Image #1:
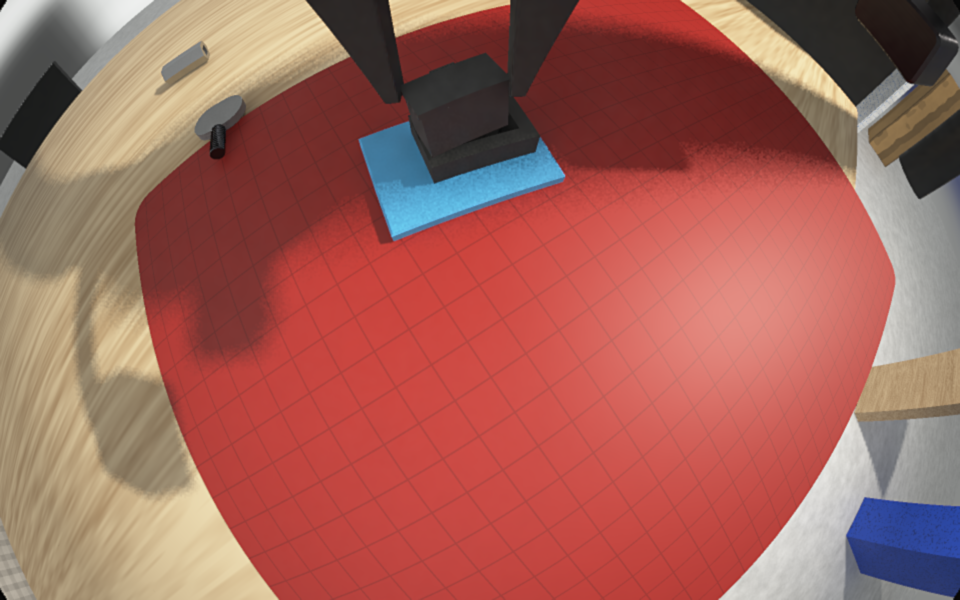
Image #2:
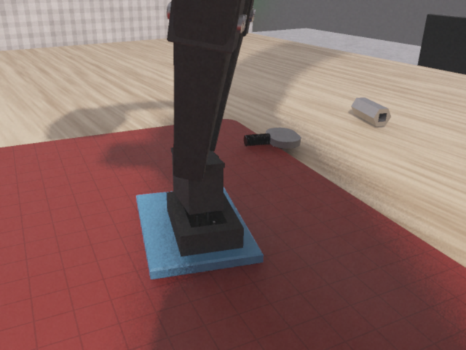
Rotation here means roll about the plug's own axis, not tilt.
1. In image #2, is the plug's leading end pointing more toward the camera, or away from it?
Away

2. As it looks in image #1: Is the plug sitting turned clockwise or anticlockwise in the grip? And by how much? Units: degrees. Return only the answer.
Anticlockwise, 26°
